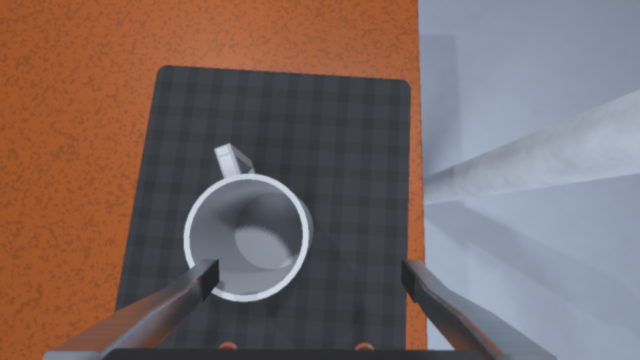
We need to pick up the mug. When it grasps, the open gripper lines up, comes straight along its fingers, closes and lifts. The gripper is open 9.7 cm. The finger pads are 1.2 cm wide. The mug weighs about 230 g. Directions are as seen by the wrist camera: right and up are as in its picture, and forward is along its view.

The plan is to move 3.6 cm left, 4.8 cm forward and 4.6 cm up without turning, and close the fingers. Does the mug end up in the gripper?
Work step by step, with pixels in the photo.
Open fingertips: [195, 183] and [330, 183]
Their height above the table: 7.6 cm
Way in: clear.
The fingers overlap it by 1.8 cm from their tips.
Width at the pads: 5.4 cm
Once gripped, the pads press on it head-on.
Weight: about 230 g
Center of mass: [261, 224]
The pads can hold that.
Answer: Yes

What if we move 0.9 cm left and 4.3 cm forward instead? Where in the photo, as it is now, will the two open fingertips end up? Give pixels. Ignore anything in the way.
[229, 249] and [368, 249]

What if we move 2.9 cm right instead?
[274, 270] and [456, 270]

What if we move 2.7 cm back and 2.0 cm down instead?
[195, 338] and [421, 339]

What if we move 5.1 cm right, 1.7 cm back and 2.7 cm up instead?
[314, 224] and [522, 225]
